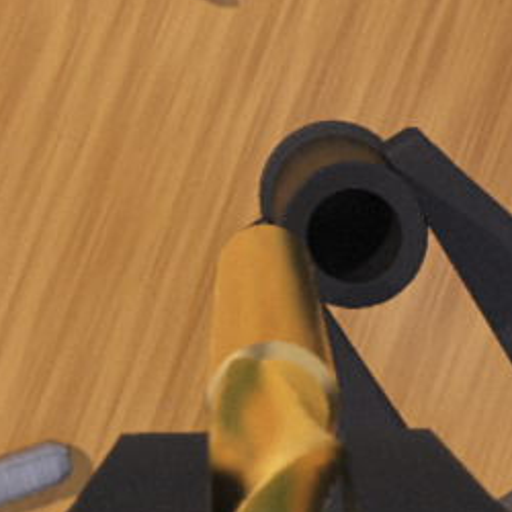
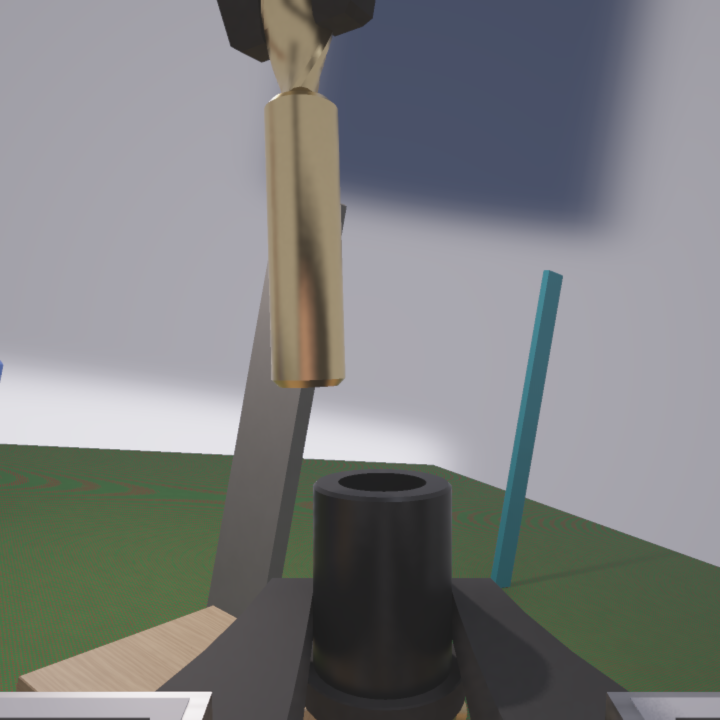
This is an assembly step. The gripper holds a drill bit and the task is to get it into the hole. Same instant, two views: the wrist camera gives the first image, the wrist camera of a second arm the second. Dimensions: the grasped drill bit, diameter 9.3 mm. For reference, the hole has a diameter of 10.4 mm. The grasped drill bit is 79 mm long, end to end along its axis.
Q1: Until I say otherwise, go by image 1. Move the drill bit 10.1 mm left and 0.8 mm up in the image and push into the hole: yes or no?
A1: No. That move goes the wrong way. Shift the drill bit 10.1 mm right and 0.8 mm up in the image. Then push it straight in.
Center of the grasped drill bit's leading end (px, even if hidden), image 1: [264, 268]
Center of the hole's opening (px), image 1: [354, 235]
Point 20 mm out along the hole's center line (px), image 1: [379, 285]
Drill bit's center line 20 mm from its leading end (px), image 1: [268, 336]
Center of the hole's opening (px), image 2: [382, 481]
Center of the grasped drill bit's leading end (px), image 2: [309, 386]
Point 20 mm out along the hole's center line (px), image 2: [382, 311]
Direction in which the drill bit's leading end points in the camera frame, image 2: [0.03, 1.00, 0.01]
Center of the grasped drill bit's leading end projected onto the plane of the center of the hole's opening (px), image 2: [309, 473]
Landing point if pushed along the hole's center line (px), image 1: [260, 242]
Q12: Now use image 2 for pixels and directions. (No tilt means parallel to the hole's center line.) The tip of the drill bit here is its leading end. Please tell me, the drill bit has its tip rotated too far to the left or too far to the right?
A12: Too far to the right.
